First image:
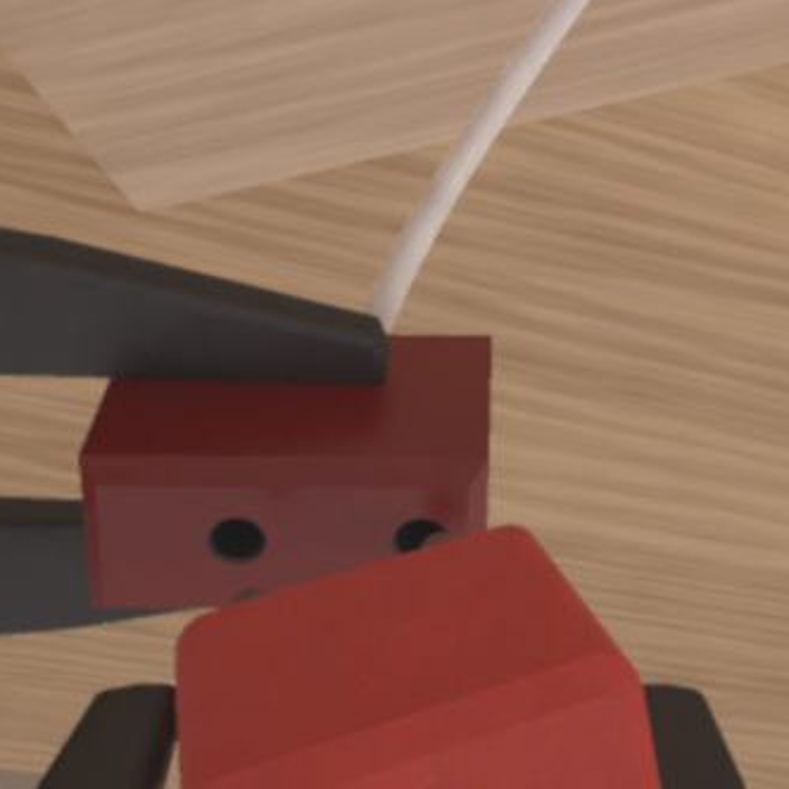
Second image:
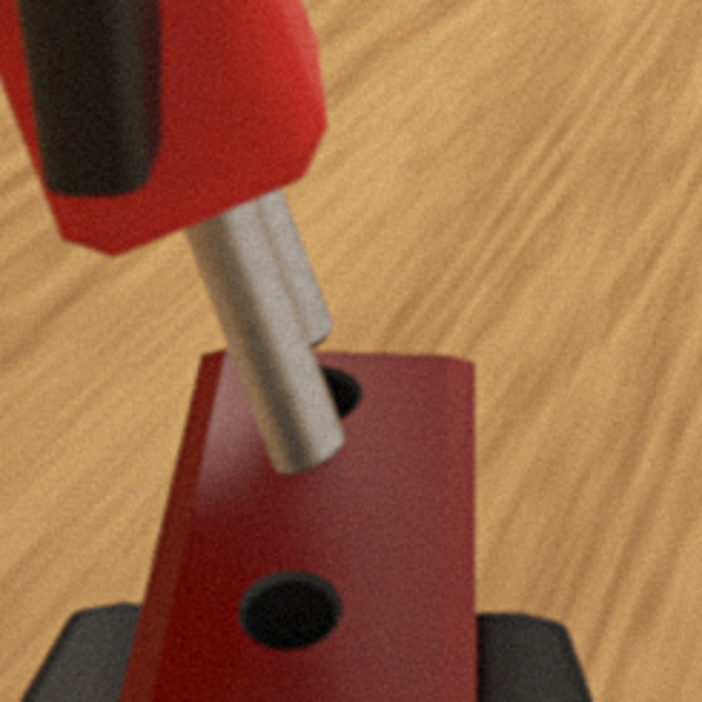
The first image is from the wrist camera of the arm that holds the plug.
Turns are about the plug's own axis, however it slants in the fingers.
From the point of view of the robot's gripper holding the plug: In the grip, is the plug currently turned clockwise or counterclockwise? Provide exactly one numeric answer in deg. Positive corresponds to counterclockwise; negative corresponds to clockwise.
12
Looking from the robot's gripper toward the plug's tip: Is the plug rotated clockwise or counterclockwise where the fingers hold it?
counterclockwise
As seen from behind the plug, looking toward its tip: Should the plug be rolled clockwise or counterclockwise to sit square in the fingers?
clockwise
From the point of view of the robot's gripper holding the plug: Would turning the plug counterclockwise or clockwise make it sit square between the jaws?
clockwise
